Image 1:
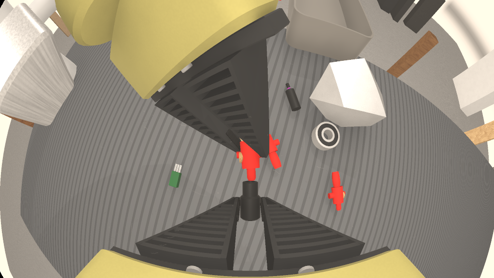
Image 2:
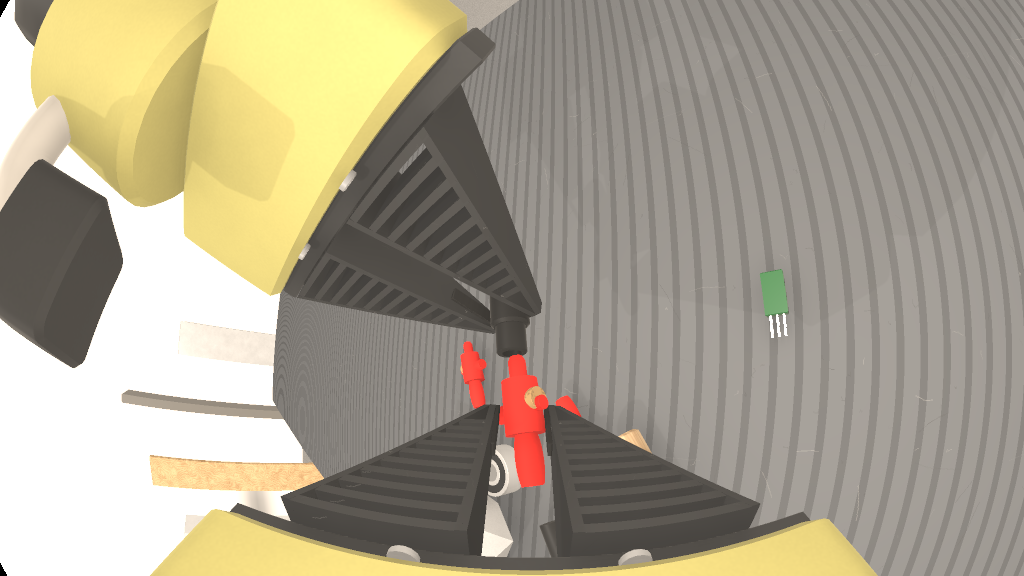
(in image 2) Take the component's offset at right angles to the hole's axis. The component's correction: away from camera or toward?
Toward the camera.
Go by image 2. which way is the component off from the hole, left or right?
right
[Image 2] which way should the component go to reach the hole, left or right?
left
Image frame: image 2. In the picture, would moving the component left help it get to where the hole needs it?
Yes
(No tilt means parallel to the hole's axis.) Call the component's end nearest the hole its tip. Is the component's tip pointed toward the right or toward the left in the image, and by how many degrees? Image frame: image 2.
Toward the left, 3.3°
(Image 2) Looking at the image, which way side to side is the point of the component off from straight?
Left
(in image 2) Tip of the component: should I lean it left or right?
Right.
